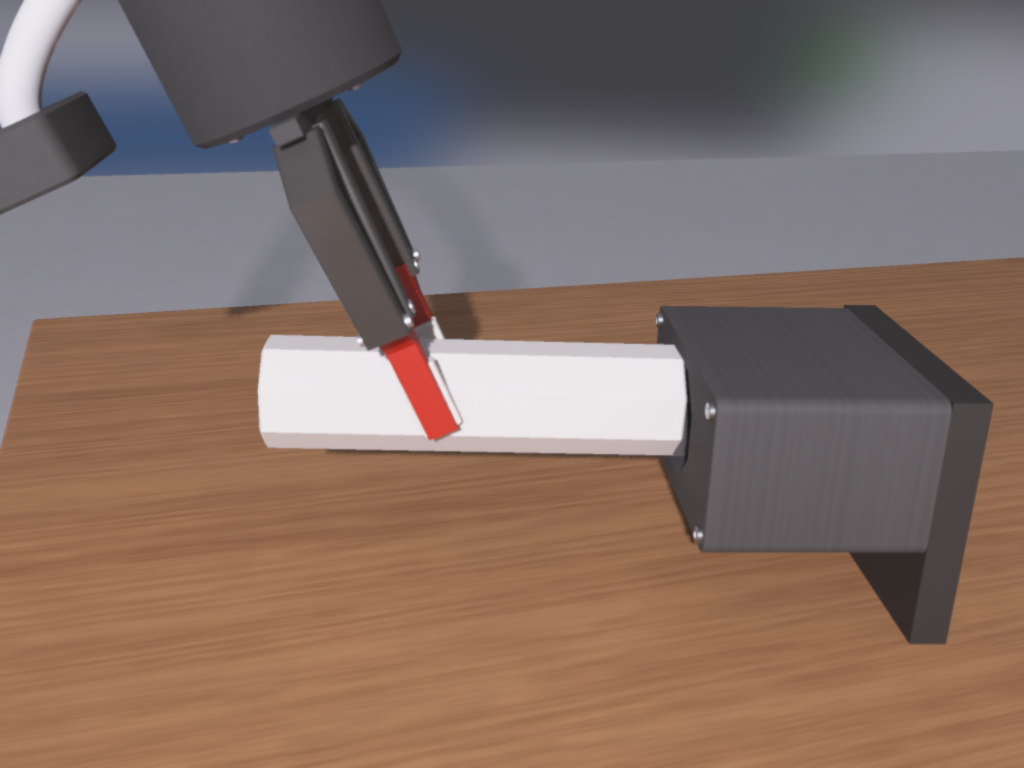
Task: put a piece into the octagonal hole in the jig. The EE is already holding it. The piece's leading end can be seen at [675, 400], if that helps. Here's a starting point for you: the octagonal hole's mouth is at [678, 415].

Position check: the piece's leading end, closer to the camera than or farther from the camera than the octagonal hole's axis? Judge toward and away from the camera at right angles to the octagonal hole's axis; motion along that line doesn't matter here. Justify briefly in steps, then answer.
Tip at [675, 400], octagonal hole at [678, 415]
Gap along the axis ≈ 0.4 mm
Pushed straight in, it lands at [676, 400]
Its miss has a component of 2.5 px farther from the camera
Scale that way ≈ 0.56 px/mm
Offset = 2.5 / 0.56 = 4.5 mm
=> farther
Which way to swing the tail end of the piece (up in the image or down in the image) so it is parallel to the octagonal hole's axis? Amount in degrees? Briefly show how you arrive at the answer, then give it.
Tip at [675, 400]
50 mm back along its center line: [540, 397]
If it were straight, that would be at [540, 399]
The difference has a component of 1.9 px up in the image
At about 2.72 px/mm, that's 1.9 / 2.72 = 0.7 mm
Its tail end leans asin(0.7 / 50) = 1° that way, so its tip points down in the image
=> down, 1 degree
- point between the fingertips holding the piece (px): [444, 402]
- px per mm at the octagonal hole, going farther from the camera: 0.6
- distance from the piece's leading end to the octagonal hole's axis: 7.1 mm
